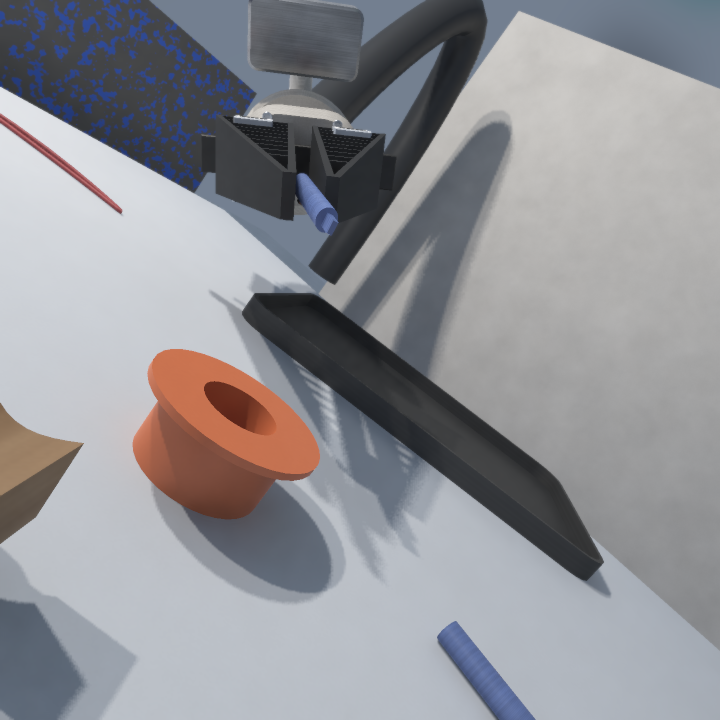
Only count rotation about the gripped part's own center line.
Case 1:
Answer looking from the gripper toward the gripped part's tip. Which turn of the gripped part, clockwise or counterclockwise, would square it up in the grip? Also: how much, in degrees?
Clockwise, 23 degrees
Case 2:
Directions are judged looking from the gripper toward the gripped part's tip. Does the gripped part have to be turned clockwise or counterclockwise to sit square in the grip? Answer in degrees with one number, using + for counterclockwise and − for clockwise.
-23
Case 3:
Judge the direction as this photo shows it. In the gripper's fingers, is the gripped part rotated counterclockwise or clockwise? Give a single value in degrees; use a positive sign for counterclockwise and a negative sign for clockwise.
-23
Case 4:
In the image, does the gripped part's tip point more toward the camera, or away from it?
Toward
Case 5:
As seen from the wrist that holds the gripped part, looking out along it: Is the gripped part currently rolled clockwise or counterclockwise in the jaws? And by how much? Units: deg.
Counterclockwise, 23 degrees
